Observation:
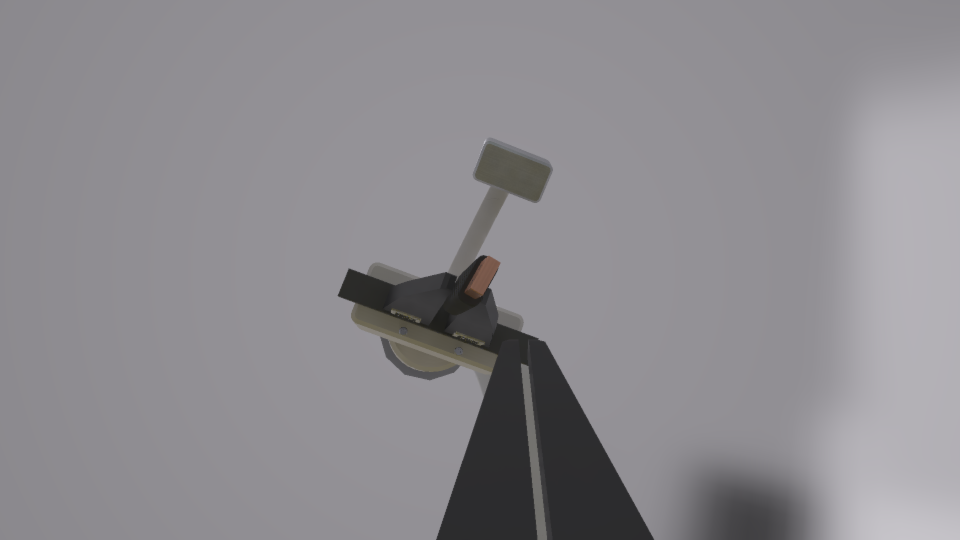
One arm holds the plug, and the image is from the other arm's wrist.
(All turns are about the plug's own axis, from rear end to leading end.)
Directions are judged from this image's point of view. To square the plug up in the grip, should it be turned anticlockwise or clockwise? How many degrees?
9.6° anticlockwise
